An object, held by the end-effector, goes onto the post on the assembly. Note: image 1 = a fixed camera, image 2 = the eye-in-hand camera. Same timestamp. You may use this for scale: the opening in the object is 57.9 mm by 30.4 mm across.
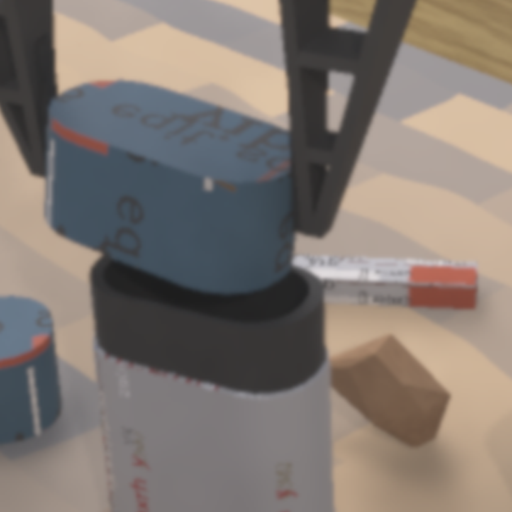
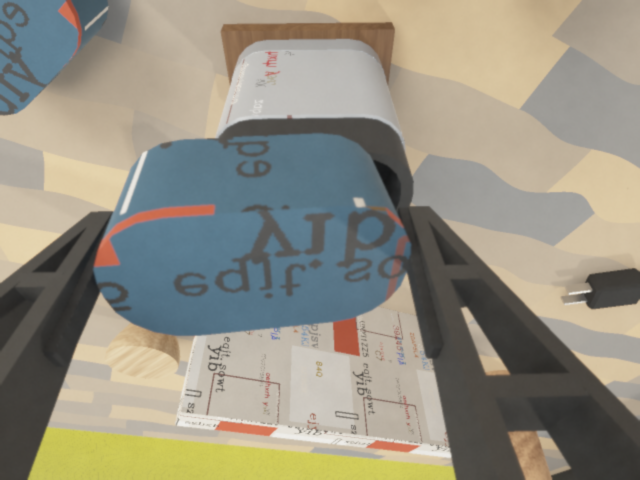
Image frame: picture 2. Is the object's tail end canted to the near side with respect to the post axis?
Yes
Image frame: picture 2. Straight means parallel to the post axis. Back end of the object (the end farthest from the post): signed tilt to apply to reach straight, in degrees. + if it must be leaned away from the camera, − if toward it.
4.9°
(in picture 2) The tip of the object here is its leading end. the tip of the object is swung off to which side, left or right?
left
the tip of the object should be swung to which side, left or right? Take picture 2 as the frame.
right
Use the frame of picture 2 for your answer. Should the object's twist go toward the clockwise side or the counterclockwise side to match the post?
counterclockwise
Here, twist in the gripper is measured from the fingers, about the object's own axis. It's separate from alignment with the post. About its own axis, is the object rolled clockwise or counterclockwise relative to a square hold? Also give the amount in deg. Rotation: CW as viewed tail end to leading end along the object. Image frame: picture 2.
Clockwise, 1.8°
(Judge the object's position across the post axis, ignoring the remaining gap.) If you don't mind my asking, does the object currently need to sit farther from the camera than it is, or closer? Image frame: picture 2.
farther
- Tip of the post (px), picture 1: x=205, y=280
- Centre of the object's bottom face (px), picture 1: x=167, y=235
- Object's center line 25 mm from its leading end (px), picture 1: x=175, y=140
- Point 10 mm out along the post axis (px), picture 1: x=202, y=242
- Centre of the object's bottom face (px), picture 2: x=258, y=197
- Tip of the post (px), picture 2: x=309, y=198
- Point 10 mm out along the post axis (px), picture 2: x=310, y=223
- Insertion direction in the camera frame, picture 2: [-0.02, -0.72, 0.69]
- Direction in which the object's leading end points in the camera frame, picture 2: [-0.14, -0.66, 0.73]
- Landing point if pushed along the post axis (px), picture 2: x=260, y=183
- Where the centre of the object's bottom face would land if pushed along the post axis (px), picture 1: x=169, y=258
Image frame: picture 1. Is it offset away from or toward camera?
Away
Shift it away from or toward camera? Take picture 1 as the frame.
Toward
